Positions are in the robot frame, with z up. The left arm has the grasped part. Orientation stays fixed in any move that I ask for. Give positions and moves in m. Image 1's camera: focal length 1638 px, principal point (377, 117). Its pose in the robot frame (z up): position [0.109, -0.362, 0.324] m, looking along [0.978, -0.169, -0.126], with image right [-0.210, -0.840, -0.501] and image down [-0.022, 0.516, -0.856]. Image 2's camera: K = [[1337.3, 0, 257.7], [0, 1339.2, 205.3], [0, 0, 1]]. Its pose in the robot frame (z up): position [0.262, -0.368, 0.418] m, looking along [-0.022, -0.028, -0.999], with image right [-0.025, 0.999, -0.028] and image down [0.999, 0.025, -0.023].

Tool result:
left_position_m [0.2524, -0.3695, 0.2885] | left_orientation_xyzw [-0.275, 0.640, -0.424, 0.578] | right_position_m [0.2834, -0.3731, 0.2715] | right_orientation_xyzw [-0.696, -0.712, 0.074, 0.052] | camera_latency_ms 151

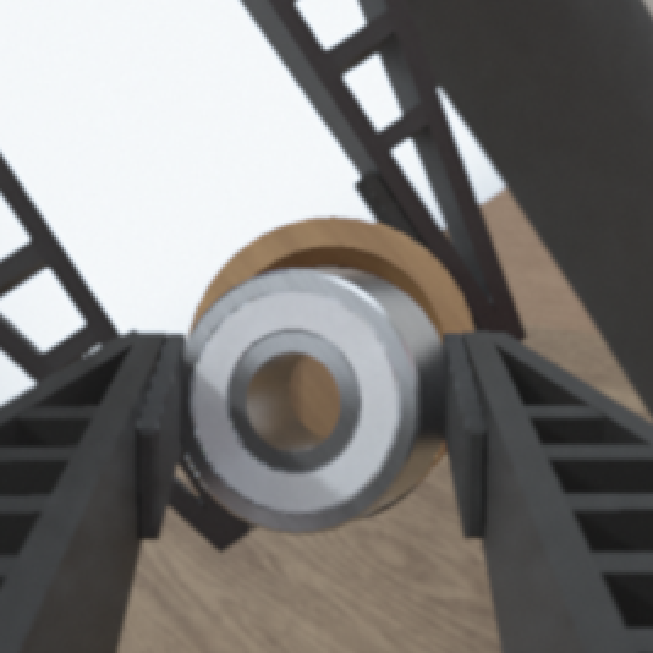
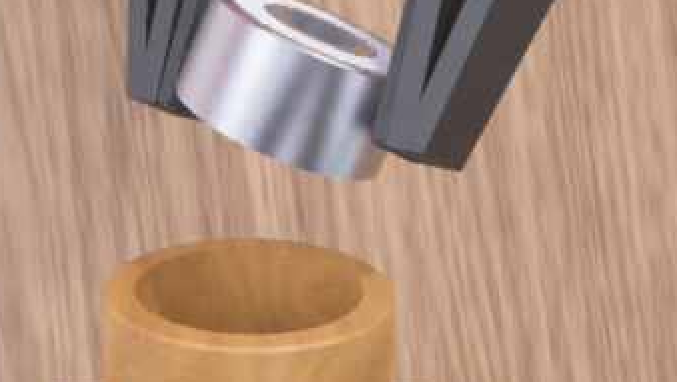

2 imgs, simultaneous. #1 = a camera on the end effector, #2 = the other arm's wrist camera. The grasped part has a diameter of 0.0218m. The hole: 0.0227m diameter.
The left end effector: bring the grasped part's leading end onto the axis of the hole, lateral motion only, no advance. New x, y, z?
[0.2538, -0.3720, 0.2925]
